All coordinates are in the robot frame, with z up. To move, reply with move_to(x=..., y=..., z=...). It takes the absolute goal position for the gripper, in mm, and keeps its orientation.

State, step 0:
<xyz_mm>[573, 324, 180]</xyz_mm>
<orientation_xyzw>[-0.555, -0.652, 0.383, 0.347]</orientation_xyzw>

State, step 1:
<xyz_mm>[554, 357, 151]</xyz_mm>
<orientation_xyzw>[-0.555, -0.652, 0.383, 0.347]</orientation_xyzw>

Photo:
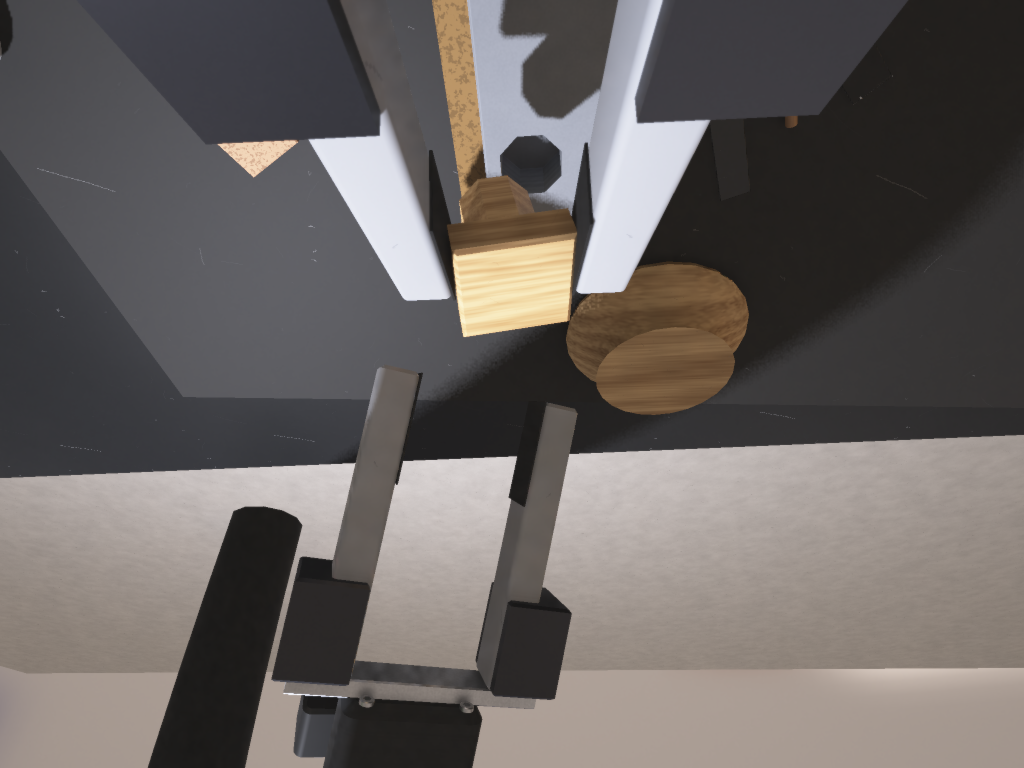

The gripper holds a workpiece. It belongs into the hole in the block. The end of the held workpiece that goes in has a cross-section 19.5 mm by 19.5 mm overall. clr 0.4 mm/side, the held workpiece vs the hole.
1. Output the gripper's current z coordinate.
151 mm

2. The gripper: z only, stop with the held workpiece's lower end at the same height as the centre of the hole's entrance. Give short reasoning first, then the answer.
Now at [554, 357, 151]
Move by [0, 0, -32]
x: 554 + 0 = 554
y: 357 + 0 = 357
z: 151 - 32 = 119
=> move_to(x=554, y=357, z=119)

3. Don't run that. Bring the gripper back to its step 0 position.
move_to(x=573, y=324, z=180)

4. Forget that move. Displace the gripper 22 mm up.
move_to(x=554, y=357, z=173)
